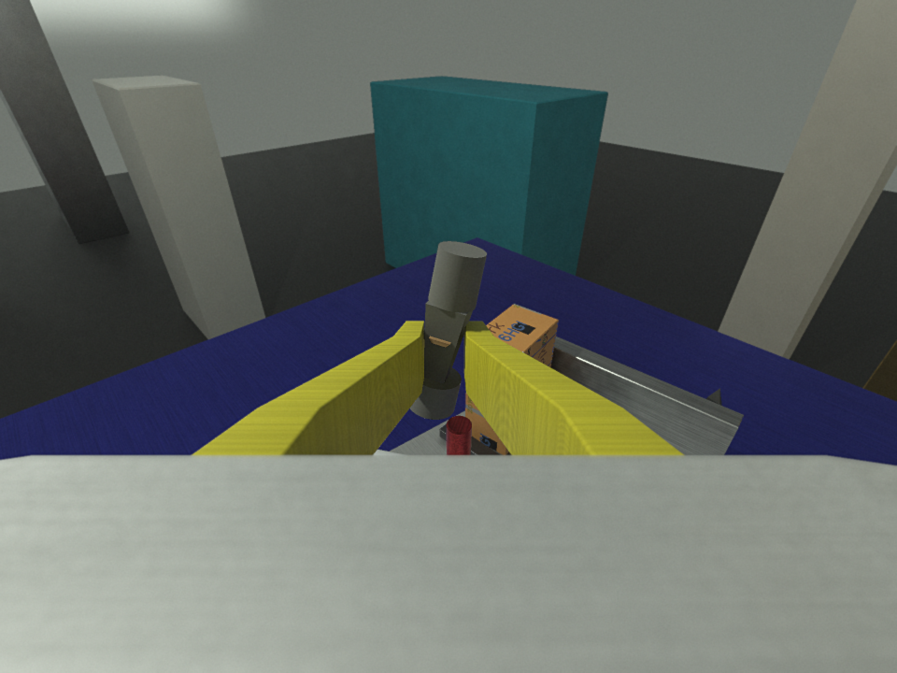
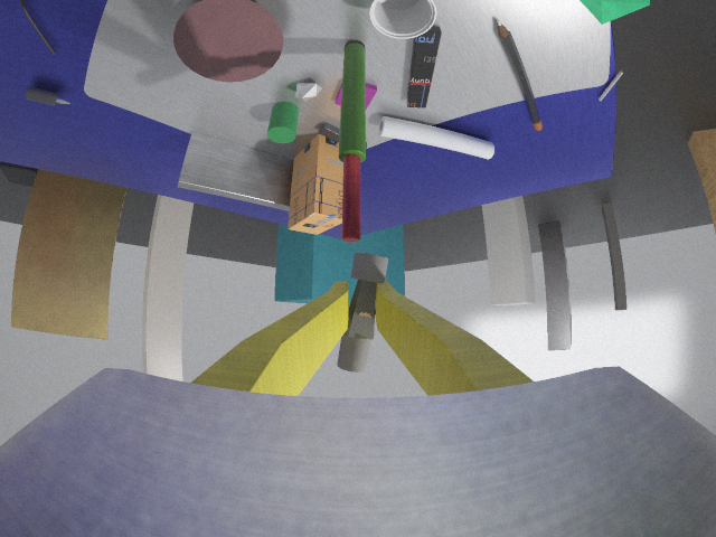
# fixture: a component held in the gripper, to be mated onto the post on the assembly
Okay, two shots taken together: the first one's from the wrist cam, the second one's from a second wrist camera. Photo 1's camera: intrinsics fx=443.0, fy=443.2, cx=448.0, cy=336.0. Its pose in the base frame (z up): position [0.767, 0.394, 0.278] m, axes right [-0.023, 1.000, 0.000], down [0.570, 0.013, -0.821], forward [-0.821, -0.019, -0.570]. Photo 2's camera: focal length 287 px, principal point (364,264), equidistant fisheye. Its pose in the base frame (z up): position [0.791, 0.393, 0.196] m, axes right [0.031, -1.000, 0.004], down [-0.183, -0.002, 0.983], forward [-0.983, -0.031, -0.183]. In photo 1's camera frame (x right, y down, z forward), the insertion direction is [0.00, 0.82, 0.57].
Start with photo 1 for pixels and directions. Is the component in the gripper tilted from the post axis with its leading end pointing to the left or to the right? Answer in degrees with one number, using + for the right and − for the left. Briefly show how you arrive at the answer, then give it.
Leading end at (431,404)
50 mm back along its center line: (456,278)
If it were straight, that would be at (427,284)
The difference has a component of 29.4 px to the right
At about 3.2 px/mm, that's 29.4 / 3.2 = 9.2 mm
Its tail end leans asin(9.2 / 50) = 11° that way, so its leading end points to the left
=> -11
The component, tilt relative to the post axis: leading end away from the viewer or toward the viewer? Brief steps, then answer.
If it were straight, the component would be seen about 46° from end-on
It's seen about 54° from end-on
Its tail end leans 54 - 46 = 8° away from the viewer, so its leading end points toward the viewer
=> Toward
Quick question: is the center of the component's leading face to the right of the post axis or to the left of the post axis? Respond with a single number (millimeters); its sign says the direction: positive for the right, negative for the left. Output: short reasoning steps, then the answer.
Leading end at (431,404), post at (459,423)
Gap along the axis ≈ 7.6 mm
Pushed straight on, it lands at (431,419)
Its miss has a component of 27.7 px to the left
Scale that way ≈ 2.65 px/mm
Offset = 27.7 / 2.65 = 10.5 mm
=> -10.5
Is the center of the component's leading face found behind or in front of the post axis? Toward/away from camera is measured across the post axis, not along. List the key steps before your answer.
Photo 1: leading end at (431,404), post at (459,423)
Photo 2: leading end at (371,255), post at (351,240)
Let g be the gap along the axis, d the offset away from photo 1's camera, and s the offset to the right in photo 1
s ≈ -10.5 mm
In photo 1 it looks 6.5 mm out along the axis: 0.7 g + 0.72 d + 0.03 s = 6.5
In photo 2 it looks 7.8 mm out along the axis: 0.96 g + 0.27 d + 0.01 s = 7.8
Solving: g = 7.7 mm, d = 2.0 mm
=> Behind
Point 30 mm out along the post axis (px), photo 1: (460,360)
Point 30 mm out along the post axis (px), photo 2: (351,298)
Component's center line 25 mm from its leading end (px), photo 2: (362,303)
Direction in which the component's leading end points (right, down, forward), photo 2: [0.18, -0.98, 0.05]
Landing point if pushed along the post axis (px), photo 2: (371,241)
